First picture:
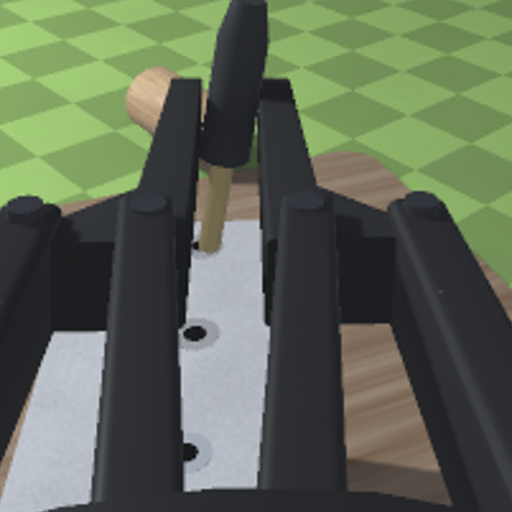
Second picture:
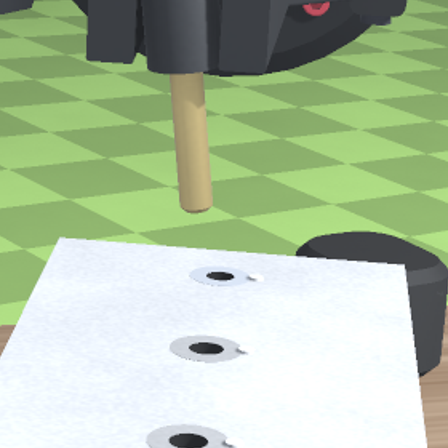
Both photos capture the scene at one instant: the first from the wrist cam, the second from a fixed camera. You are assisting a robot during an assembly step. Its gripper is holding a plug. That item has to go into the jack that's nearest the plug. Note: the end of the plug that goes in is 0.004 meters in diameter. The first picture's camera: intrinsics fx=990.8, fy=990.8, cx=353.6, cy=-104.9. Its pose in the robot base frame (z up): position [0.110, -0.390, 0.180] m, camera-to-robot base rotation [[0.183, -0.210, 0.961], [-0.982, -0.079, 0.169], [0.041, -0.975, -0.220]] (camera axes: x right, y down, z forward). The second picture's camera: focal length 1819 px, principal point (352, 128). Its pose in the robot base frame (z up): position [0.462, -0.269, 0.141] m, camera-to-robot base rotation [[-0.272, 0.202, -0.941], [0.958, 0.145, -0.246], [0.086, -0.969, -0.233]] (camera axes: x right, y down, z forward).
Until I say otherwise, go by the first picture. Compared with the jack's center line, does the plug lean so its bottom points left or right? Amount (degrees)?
Left, 8°
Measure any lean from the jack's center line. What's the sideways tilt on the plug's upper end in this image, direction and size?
Right, 8°
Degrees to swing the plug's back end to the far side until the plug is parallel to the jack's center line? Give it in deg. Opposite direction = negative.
-2
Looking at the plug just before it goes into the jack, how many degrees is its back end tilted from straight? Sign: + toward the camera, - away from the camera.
-2°
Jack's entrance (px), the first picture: (195, 333)
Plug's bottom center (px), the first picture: (208, 249)
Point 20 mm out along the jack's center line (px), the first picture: (195, 235)
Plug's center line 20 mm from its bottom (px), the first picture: (225, 145)
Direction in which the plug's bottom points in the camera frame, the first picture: [-0.17, 0.97, 0.17]
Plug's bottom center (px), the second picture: (196, 209)
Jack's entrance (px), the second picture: (206, 348)
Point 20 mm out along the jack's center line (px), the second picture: (217, 192)
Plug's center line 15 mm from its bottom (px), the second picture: (187, 89)
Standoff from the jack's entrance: 17 mm
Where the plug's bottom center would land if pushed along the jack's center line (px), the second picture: (187, 345)
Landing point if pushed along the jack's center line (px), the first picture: (208, 334)
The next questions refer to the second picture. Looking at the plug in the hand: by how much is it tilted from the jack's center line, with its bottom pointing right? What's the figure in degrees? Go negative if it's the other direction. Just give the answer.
+8
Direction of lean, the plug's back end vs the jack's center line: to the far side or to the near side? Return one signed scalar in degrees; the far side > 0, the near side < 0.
-2
